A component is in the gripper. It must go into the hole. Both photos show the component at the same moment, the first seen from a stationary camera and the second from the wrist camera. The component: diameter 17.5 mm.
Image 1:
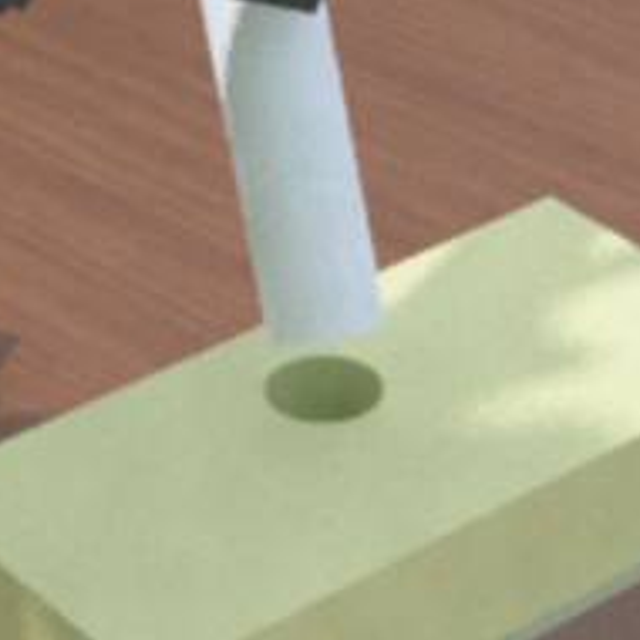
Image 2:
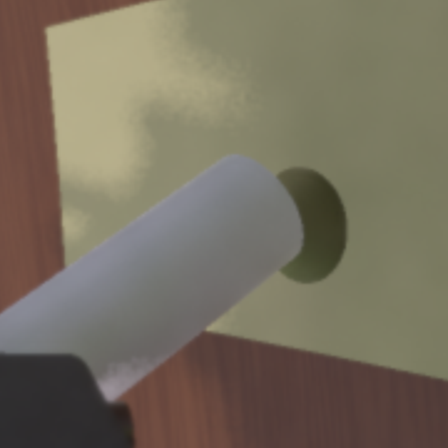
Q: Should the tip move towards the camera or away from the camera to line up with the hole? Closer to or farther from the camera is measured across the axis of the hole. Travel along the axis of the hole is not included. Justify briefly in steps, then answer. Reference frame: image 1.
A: Image 1: tip at (327,332), hole at (324,388)
Image 2: tip at (257,208), hole at (301,225)
Let g be the gap along the axis, d the offset away from image 1's camera, and s the offset to the right in image 1
s ≈ 0.6 mm
In image 1 it looks 8.3 mm out along the axis: 0.83 g + 0.56 d = 8.3
In image 2 it looks -3.1 mm across the axis (down is positive): 0.68 d - 0.73 s = -3.1
Solving: g = 12.6 mm, d = -3.9 mm
=> Away

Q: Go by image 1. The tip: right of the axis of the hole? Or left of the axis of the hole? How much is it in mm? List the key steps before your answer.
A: Tip at (327,332), hole at (324,388)
Gap along the axis ≈ 12.7 mm
Pushed straight in, it lands at (328,403)
Its miss has a component of 4.0 px right
Scale that way ≈ 6.69 px/mm
Offset = 4.0 / 6.69 = 0.6 mm
=> Right, 0.6 mm

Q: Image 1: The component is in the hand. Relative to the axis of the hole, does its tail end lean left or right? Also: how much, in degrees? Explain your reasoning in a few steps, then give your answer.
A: Tip at (327,332)
30 mm back along its center line: (288,132)
If it were straight, that would be at (325,155)
The difference has a component of 37.2 px left
At about 6.94 px/mm, that's 37.2 / 6.94 = 5.4 mm
Its tail end leans asin(5.4 / 30) = 10° that way, so its tip points right
=> Left, 10 deg

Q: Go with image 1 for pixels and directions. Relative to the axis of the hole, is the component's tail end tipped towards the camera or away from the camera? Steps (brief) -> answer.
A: If it were straight, the component would be seen about 57° from end-on
It's seen about 82° from end-on
Its tail end leans 82 - 57 = 25° away from the camera, so its tip points towards the camera
=> Away
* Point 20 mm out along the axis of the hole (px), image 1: (322,276)
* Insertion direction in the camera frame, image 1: [0.00, 0.86, 0.52]
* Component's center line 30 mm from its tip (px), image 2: (103,323)
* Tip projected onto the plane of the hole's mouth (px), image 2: (310,203)

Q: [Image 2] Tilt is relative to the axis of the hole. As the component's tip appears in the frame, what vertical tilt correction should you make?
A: Tip tilted down
